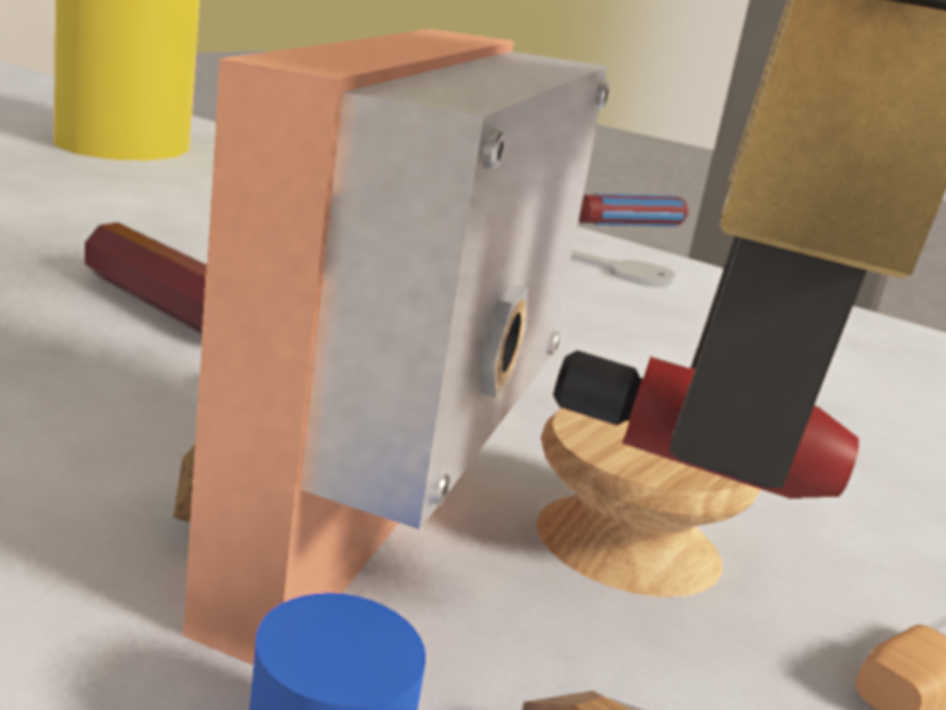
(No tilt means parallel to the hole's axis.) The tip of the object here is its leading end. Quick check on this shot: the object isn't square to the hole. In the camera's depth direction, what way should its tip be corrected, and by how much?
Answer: Away from the camera, 4°
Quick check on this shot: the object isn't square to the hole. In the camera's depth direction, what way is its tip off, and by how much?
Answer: Toward the camera, 4°
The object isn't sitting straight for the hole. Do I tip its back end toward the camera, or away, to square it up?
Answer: Toward
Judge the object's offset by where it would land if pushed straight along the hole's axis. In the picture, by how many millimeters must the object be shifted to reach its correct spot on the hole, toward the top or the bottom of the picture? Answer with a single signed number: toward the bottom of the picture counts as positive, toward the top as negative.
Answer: -4 mm
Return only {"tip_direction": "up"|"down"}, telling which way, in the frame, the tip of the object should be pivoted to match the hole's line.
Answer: {"tip_direction": "down"}
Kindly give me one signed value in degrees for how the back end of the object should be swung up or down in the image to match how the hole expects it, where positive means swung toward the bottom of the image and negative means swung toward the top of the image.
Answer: -3°
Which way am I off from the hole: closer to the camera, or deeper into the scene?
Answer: Deeper into the scene.
